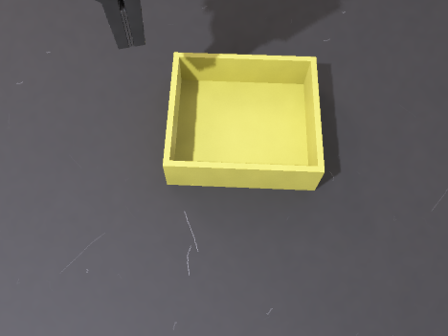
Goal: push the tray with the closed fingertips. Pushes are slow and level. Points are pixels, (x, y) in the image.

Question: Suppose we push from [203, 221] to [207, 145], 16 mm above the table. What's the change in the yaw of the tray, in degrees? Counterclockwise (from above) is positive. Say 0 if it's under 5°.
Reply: -15
